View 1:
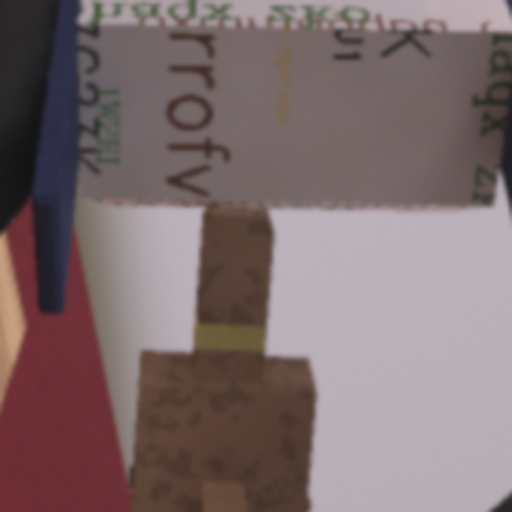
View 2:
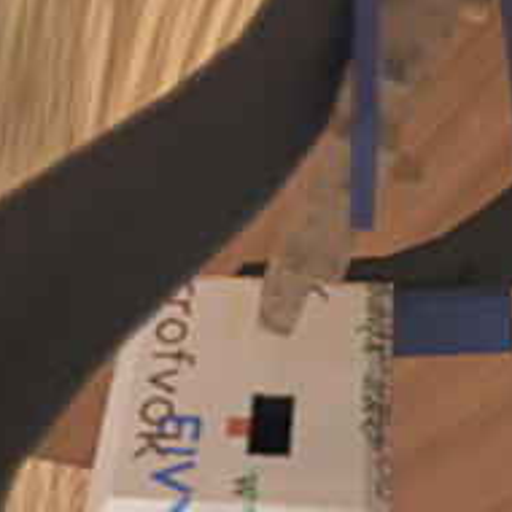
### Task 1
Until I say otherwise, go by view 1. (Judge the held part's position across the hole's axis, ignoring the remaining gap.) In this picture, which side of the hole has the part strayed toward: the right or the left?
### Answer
It has strayed toward the left.
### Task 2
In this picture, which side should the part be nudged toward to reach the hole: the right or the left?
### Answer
It should be nudged toward the right.
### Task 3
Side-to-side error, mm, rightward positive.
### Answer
-6.6 mm
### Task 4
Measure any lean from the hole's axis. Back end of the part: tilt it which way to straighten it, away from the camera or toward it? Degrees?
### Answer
Away from the camera, 16°
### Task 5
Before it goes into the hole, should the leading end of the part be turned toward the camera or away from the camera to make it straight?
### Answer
toward
